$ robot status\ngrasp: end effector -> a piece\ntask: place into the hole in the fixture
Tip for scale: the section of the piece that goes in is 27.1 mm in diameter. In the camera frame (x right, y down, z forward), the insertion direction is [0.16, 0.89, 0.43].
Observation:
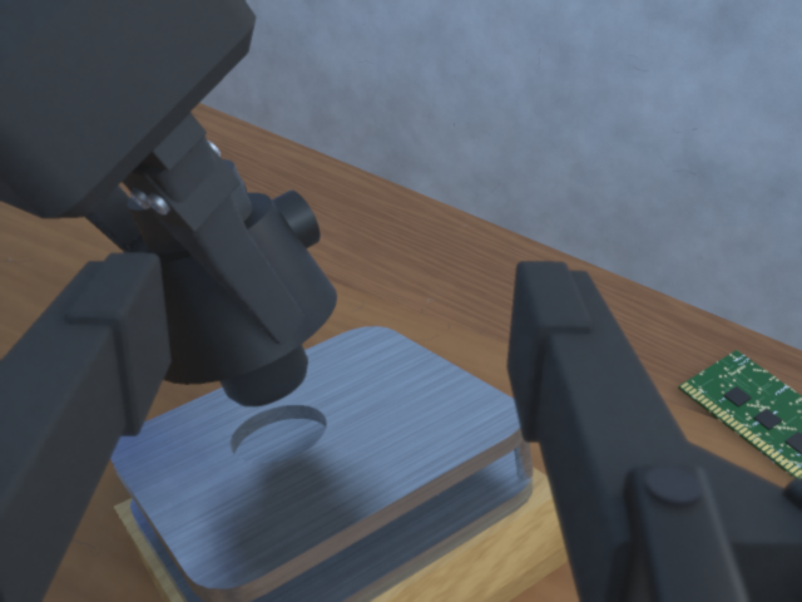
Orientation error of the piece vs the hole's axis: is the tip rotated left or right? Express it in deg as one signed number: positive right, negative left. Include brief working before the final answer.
Tip at (270,383)
30 mm back along its center line: (233,300)
If it were straight, that would be at (246,296)
The difference has a component of 14.1 px left
At about 3.48 px/mm, that's 14.1 / 3.48 = 4.1 mm
Its rear end leans asin(4.1 / 30) = 8° that way, so its tip points right
=> 8
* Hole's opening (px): (278,432)
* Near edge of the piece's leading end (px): (275,401)
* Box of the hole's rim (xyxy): [229, 404, 326, 462]
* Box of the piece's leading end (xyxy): [234, 360, 306, 407]
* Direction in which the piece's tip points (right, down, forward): [0.29, 0.84, 0.45]
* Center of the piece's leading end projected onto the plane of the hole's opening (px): (282,427)
